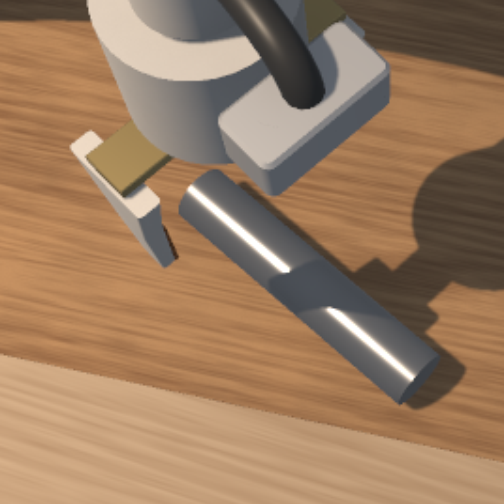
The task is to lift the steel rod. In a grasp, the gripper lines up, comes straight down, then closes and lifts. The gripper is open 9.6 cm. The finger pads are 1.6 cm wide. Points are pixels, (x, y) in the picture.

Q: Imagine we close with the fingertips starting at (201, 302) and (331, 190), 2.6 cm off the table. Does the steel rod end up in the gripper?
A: No
